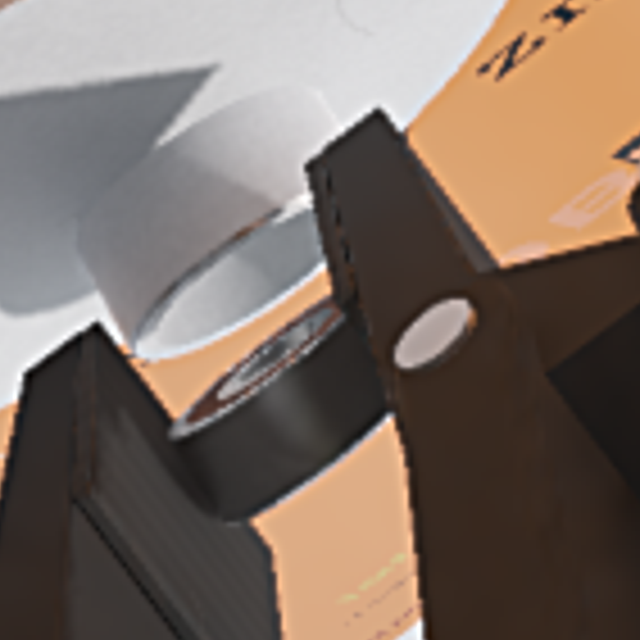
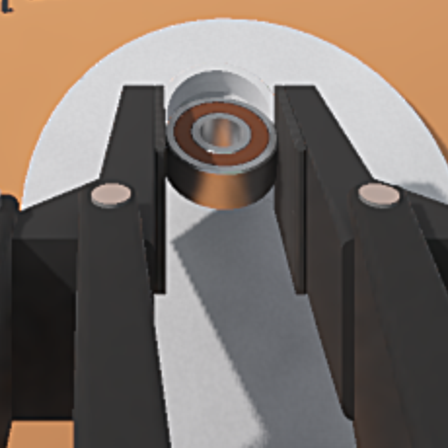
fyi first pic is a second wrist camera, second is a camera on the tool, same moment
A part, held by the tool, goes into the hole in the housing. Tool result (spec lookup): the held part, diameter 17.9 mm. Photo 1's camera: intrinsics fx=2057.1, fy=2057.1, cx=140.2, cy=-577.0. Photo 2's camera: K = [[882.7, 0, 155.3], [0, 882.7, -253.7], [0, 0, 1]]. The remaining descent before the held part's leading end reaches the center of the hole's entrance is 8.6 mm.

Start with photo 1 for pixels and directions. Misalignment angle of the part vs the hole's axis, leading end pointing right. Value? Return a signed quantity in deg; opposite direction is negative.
-3

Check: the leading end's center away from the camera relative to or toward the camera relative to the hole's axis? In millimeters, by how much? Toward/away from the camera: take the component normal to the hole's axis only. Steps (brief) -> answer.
Photo 1: leading end at (274, 352), hole at (259, 273)
Photo 2: leading end at (220, 167), hole at (218, 115)
Let g be the gap along the axis, d the offset away from photo 1's camera, and s the offset to the right in photo 1
s ≈ -1.9 mm
In photo 1 it looks 4.8 mm out along the axis: 0.97 g + 0.25 d = 4.8
In photo 2 it looks -7.5 mm out along the axis: 0.54 g + 0.84 d + 0.07 s = -7.5
Solving: g = 8.6 mm, d = -14.3 mm
=> toward, 14.3 mm

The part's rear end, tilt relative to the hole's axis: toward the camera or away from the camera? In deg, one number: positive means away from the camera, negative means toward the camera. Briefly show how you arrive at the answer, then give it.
If it were straight, the part would be seen about 78° from end-on
It's seen about 97° from end-on
Its rear end leans 97 - 78 = 19° away from the camera, so its leading end points toward the camera
=> 19
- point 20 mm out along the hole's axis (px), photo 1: (408, 524)
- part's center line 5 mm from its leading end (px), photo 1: (318, 418)
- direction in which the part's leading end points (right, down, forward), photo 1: [-0.57, -0.78, 0.25]
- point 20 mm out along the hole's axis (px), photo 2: (223, 44)
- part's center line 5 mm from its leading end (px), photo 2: (221, 140)
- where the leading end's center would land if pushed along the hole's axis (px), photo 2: (218, 195)
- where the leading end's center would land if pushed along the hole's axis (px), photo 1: (210, 242)
